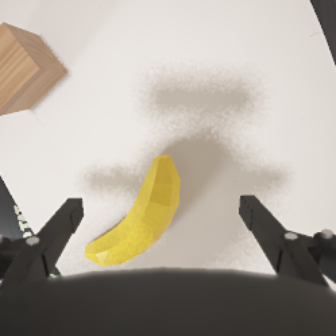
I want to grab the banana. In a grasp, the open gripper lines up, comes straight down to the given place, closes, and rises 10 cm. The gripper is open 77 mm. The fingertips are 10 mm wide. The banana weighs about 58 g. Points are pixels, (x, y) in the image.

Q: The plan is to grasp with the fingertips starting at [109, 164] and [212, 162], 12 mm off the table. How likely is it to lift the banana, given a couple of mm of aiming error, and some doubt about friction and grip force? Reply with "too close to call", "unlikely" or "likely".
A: unlikely
